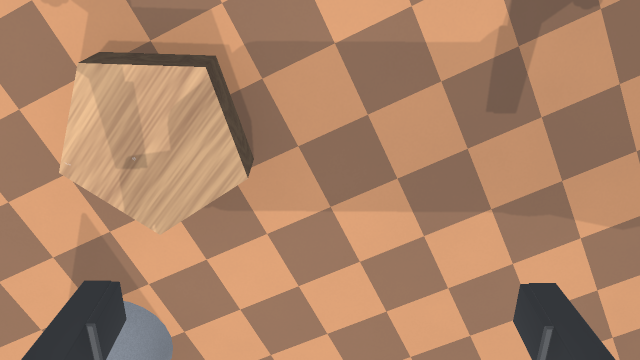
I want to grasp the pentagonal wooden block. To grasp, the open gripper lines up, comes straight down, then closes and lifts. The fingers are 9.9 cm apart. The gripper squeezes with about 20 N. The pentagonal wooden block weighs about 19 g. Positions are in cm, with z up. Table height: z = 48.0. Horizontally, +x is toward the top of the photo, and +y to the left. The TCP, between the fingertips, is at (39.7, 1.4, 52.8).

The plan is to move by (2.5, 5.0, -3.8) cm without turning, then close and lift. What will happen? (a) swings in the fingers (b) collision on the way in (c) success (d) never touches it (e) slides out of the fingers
c

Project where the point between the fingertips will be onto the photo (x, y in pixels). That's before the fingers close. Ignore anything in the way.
(152, 152)
